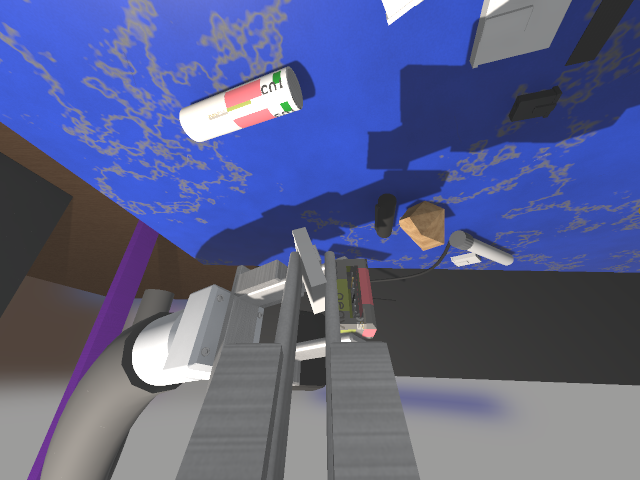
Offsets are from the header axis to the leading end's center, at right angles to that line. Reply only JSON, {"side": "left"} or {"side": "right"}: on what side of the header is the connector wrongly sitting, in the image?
{"side": "left"}

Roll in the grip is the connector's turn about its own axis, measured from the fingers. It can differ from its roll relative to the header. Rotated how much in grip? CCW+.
+19°

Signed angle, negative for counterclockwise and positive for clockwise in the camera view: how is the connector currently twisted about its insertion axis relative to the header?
-19°
